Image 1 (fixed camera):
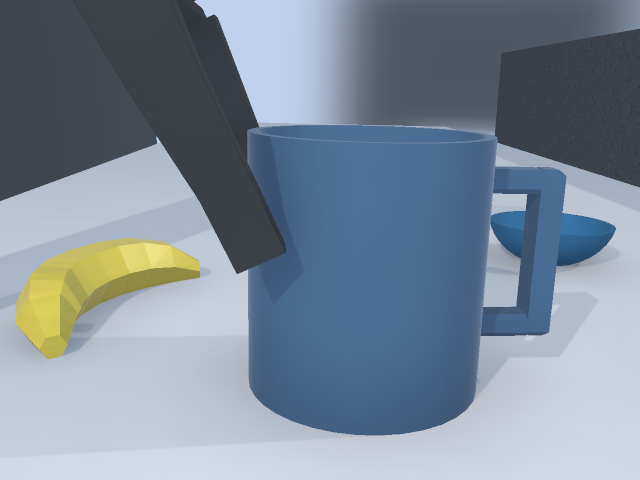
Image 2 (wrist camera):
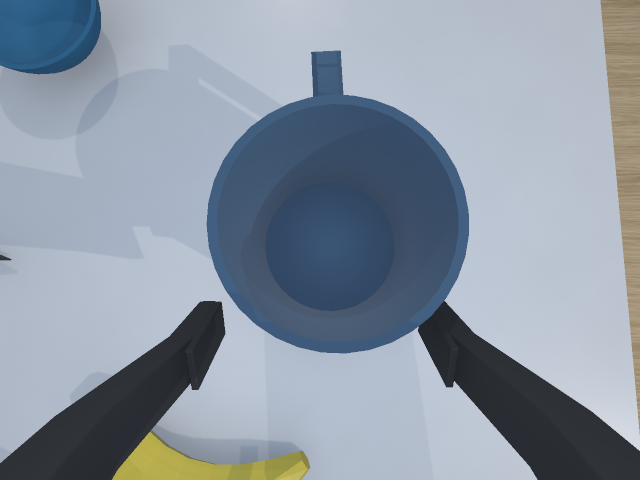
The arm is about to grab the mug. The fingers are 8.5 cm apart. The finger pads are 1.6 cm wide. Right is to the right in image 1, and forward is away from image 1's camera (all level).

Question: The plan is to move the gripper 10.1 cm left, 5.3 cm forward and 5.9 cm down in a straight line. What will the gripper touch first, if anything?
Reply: The banana
